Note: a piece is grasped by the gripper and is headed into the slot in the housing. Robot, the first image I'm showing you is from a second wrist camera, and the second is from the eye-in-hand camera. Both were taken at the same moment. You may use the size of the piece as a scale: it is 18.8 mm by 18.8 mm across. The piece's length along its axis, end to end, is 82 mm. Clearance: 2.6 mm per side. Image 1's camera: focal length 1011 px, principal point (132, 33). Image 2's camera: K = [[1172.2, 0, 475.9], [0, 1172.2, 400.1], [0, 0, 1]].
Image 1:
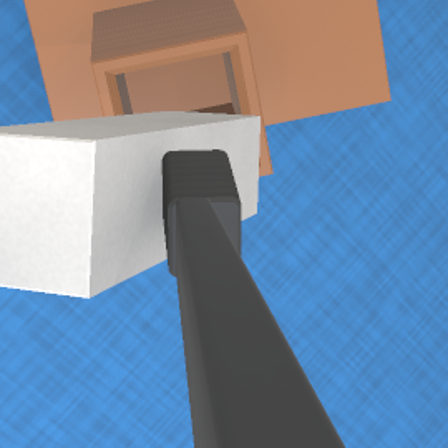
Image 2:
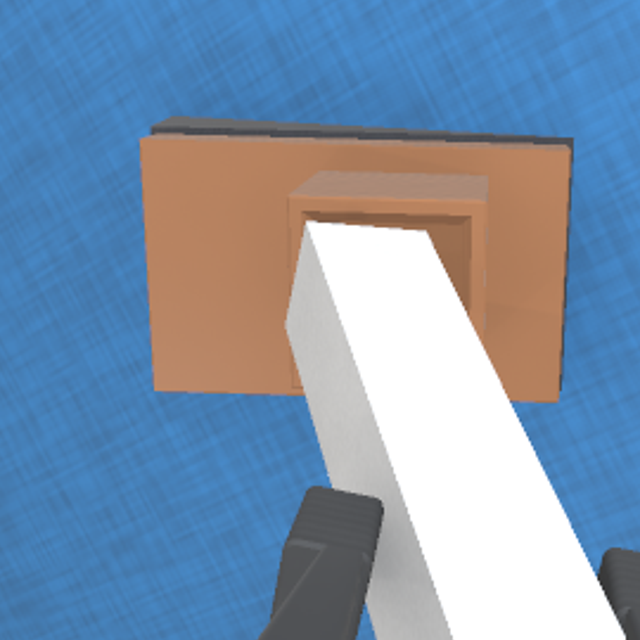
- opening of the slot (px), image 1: (183, 119)
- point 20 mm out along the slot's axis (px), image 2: (374, 325)
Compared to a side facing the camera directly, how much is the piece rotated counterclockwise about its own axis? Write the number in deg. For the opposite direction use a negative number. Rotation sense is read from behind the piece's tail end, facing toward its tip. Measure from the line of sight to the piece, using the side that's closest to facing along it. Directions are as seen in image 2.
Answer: -29.0
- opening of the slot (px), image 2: (386, 297)
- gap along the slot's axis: 11.1 mm
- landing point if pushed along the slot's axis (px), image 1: (207, 139)
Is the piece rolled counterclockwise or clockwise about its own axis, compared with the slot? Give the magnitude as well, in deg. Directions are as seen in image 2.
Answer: 10.8° clockwise
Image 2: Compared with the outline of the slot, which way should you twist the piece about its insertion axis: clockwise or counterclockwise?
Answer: Twist it counterclockwise.
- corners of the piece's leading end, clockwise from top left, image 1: (169, 110), (261, 115), (257, 213), (166, 204)
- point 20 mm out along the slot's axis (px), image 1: (191, 159)
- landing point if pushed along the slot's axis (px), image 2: (362, 264)
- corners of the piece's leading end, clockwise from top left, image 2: (305, 220), (425, 230), (398, 329), (284, 324)
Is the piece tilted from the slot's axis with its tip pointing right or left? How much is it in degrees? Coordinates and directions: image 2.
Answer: 17.5° left
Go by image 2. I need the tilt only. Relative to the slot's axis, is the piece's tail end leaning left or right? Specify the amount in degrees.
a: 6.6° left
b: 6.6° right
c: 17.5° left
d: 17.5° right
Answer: d
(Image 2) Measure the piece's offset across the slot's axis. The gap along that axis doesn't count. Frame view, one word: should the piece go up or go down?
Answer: down
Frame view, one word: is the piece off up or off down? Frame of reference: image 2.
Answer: up
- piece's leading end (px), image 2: (354, 277)
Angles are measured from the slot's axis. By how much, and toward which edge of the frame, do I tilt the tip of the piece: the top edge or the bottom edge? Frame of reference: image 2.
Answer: 22.6° toward the bottom edge
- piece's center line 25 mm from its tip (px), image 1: (171, 171)
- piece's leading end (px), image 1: (212, 160)
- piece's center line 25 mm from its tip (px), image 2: (392, 376)
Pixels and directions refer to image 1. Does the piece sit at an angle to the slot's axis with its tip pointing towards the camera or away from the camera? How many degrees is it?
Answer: 23.5° away
